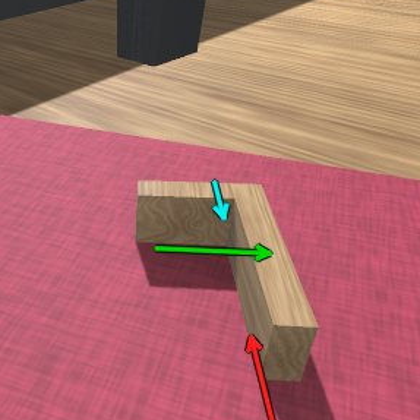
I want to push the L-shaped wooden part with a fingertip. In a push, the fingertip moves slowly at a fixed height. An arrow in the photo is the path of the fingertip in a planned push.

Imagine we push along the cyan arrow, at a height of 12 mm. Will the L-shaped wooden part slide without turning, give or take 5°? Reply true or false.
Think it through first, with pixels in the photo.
The push goes from (214, 182) to (223, 217).
In the photo, it goes mostly down.
The center of mass is at (232, 248).
The push's line passes through the center of mass.
Pushing down, through the center of mass, slides it with almost no turn.
Answer: true
